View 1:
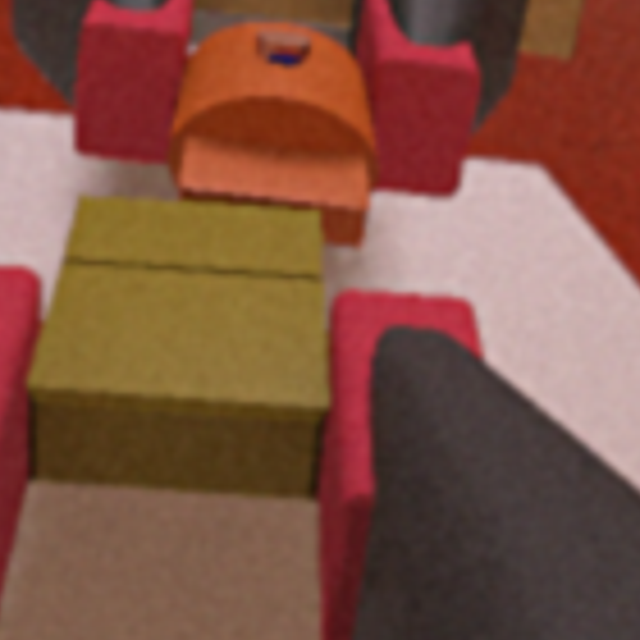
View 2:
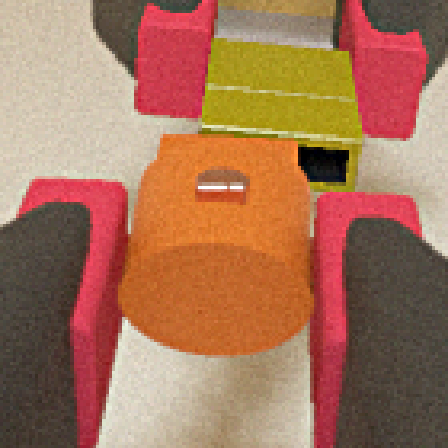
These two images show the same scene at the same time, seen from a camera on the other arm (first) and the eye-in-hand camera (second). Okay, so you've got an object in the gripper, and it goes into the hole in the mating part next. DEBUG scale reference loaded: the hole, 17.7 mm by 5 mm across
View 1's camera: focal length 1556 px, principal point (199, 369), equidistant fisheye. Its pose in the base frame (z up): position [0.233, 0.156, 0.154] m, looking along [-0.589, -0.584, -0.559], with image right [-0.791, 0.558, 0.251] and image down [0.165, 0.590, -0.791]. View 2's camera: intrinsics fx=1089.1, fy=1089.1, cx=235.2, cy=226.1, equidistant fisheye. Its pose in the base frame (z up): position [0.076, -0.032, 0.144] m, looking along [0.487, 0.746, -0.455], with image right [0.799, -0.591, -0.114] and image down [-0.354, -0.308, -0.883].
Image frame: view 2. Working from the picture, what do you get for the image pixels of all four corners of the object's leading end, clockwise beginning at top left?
(165, 133), (293, 139), (291, 167), (165, 161)

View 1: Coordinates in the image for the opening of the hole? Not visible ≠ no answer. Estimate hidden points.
(197, 242)

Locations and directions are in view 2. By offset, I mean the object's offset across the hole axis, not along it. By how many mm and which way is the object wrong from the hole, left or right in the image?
6.3 mm left

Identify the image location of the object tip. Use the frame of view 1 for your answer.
(272, 218)

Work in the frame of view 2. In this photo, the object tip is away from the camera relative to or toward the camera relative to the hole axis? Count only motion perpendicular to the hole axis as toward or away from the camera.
Toward

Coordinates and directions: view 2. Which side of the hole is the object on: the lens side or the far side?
the lens side

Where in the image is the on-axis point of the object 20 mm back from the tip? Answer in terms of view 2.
(221, 232)

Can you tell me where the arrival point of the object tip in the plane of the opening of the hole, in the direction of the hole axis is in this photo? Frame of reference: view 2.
(229, 143)

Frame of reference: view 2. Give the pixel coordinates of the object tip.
(228, 150)

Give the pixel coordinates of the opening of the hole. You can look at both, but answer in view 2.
(278, 161)

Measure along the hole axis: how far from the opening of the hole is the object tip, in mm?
2.1 mm

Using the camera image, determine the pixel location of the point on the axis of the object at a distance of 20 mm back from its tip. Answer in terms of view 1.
(273, 130)

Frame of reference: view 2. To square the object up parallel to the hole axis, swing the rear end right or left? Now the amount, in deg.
0°

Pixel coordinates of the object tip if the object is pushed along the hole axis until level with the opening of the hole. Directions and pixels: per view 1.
(272, 228)

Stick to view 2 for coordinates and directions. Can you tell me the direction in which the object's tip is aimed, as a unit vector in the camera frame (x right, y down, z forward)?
[0.03, -0.51, 0.86]

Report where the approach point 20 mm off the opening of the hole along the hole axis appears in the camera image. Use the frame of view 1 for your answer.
(207, 151)

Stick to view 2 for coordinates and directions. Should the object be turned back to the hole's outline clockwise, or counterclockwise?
clockwise

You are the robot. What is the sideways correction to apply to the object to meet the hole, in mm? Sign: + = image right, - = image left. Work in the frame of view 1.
-6.4 mm

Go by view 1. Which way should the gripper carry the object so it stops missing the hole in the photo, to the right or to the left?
It should carry it to the left.
